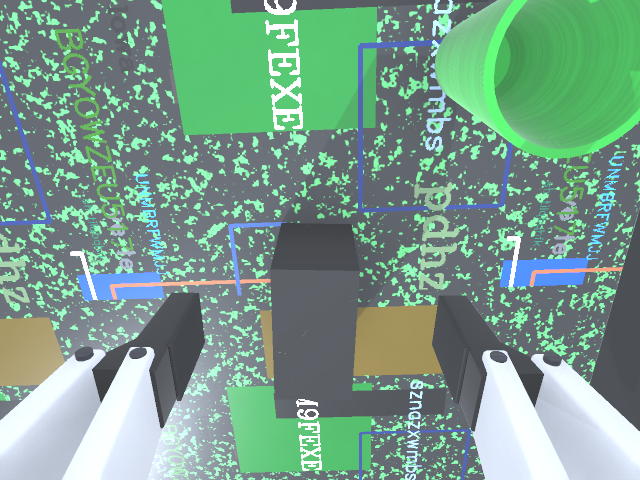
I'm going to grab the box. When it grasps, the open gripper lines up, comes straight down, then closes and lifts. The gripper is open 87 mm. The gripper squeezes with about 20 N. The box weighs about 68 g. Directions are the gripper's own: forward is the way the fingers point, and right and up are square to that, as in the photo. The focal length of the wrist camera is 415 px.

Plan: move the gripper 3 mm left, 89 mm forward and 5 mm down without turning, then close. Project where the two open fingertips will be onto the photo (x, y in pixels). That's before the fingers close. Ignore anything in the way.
(238, 237) and (389, 239)

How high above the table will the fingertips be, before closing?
38 mm

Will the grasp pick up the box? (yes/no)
yes
